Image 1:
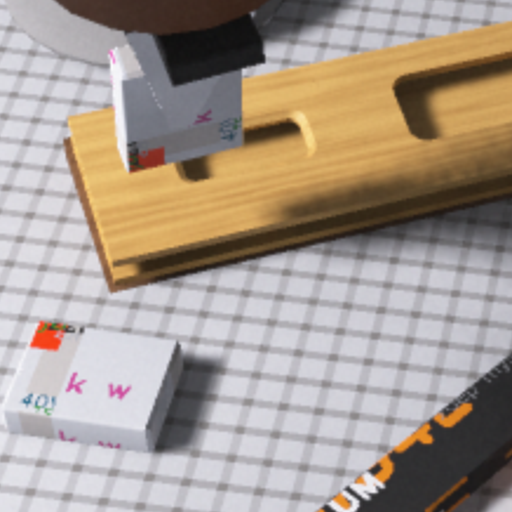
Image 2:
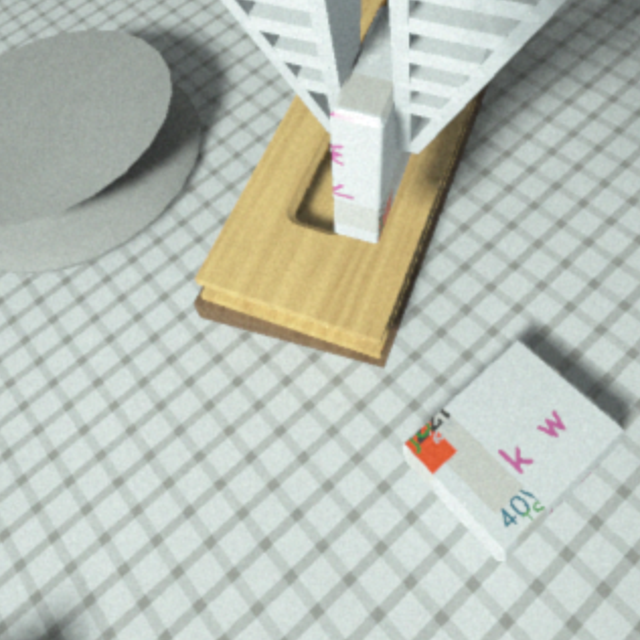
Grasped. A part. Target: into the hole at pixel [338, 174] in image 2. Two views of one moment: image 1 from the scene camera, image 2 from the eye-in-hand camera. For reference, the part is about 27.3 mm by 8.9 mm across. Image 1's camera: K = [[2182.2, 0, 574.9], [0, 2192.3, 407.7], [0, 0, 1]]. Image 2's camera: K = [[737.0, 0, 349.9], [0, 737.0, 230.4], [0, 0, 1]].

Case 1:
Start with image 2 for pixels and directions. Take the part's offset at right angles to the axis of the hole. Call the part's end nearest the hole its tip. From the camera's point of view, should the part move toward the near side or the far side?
Toward the far side.

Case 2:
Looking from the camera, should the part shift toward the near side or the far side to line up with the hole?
Far side

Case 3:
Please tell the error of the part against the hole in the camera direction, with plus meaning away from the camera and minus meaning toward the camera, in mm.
-23.0 mm

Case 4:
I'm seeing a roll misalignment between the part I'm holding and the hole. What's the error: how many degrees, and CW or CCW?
2° CCW

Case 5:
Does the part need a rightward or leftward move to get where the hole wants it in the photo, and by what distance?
Leftward, 8.4 mm

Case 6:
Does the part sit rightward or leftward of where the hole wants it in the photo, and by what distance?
Rightward, 8.4 mm
